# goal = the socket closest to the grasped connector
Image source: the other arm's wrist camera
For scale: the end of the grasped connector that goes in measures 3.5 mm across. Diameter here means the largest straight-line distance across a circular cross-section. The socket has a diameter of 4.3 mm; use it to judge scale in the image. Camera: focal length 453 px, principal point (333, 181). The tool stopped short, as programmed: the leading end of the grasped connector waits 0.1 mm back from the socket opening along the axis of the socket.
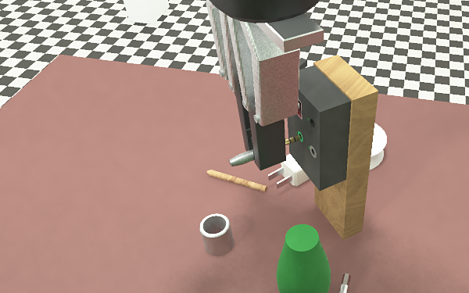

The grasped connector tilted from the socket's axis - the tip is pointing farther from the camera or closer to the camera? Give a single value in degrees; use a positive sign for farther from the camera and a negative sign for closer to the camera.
0
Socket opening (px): (300, 136)
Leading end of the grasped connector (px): (300, 137)
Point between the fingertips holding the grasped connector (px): (265, 154)
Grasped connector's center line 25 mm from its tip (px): (266, 149)
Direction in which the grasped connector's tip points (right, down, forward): [0.85, -0.37, 0.37]
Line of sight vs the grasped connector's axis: 70°
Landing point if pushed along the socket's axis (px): (300, 137)
